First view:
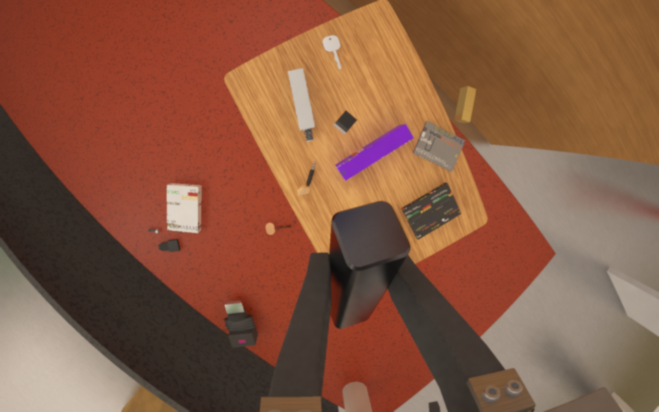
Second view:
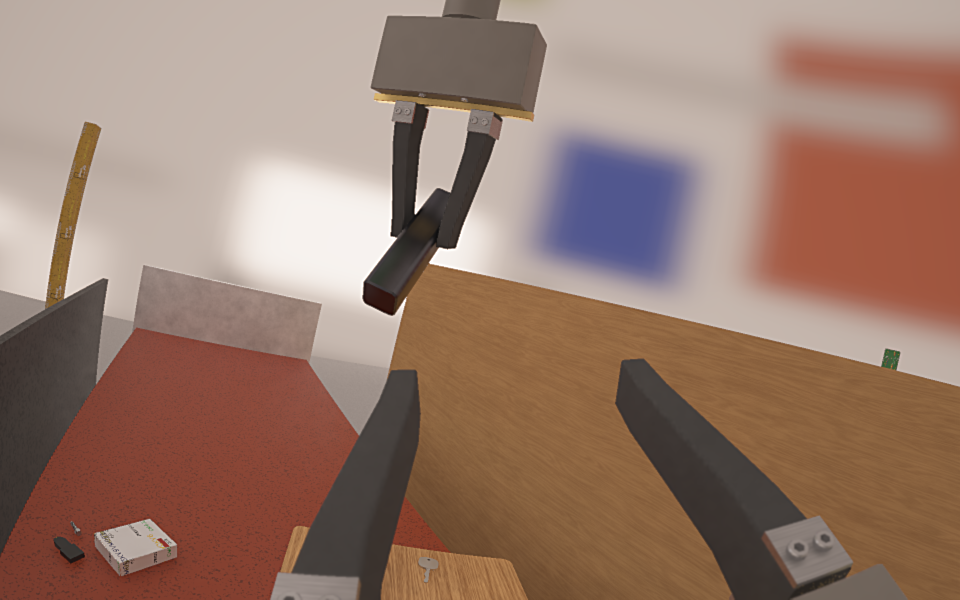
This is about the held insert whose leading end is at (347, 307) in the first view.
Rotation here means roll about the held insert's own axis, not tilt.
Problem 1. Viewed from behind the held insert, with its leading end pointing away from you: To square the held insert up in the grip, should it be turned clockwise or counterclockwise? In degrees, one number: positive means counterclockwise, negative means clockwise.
-14.9
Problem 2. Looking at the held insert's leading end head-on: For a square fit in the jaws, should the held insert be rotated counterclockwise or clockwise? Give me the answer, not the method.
Counterclockwise
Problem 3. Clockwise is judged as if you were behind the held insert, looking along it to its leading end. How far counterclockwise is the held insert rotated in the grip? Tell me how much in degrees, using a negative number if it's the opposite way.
14.9
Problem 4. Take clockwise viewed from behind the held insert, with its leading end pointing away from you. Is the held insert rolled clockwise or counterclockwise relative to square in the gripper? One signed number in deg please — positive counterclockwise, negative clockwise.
14.9
